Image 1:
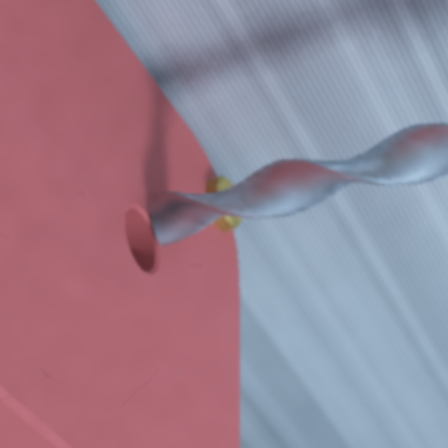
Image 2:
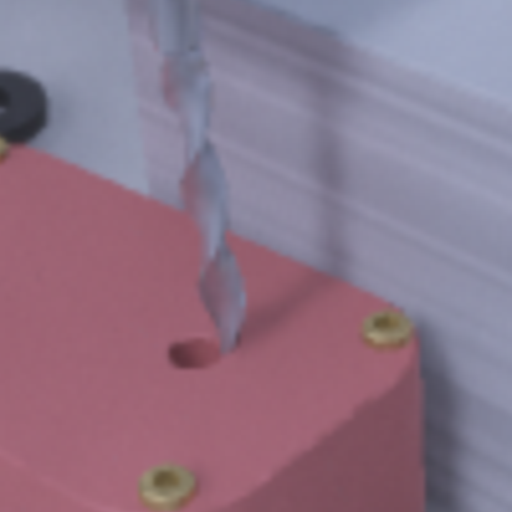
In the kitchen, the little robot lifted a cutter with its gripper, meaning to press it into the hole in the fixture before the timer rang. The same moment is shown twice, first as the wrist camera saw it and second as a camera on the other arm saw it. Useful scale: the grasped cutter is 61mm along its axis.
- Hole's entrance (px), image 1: (142, 239)
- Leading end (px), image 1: (157, 219)
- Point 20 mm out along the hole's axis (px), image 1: (371, 170)
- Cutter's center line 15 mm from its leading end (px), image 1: (320, 178)
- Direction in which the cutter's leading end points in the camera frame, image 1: [-0.90, 0.25, 0.36]
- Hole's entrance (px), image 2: (195, 351)
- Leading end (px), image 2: (229, 341)
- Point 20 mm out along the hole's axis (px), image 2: (175, 178)
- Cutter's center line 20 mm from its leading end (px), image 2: (200, 173)
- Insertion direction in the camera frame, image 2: [0.04, 0.81, 0.58]
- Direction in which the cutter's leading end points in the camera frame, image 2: [0.09, 0.78, 0.62]
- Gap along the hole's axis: 0.0003 m
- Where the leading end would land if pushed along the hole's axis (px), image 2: (229, 343)
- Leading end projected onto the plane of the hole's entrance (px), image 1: (154, 220)

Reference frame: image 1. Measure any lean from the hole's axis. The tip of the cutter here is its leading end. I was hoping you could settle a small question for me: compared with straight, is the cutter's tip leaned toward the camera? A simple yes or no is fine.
No

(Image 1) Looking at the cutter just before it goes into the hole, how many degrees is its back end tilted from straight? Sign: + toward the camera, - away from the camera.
+3°

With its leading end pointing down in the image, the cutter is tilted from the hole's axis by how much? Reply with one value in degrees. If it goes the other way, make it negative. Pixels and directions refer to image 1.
-3

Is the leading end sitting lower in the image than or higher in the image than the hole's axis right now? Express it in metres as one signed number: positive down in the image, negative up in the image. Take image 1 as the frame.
-0.0012

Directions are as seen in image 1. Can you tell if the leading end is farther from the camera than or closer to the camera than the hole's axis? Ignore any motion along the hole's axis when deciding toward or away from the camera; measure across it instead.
Farther

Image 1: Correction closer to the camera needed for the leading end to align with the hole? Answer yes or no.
Yes

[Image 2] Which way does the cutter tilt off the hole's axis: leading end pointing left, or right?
Right
